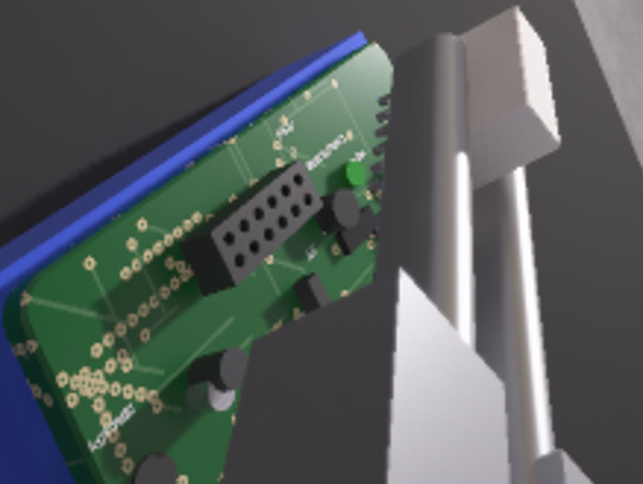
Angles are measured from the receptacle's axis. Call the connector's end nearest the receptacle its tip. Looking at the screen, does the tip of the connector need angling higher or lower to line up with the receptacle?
Higher
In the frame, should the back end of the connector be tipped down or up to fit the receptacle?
down
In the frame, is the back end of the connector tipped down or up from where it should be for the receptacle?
up
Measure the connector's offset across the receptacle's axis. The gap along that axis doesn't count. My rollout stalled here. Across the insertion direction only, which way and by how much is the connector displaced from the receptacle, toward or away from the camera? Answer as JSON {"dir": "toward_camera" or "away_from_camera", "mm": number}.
{"dir": "toward_camera", "mm": 2.2}
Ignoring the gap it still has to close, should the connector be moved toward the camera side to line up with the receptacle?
No
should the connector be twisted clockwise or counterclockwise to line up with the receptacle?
clockwise
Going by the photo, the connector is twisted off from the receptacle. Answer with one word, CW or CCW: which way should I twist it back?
CW
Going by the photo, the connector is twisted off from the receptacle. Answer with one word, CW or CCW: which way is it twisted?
CCW
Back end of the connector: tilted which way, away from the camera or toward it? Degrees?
Away from the camera, 13.9°
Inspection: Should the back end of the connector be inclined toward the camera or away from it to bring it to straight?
The back end should be inclined 13.9° toward the camera.
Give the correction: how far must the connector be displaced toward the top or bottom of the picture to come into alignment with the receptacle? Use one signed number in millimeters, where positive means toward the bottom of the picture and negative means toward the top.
+3.2 mm
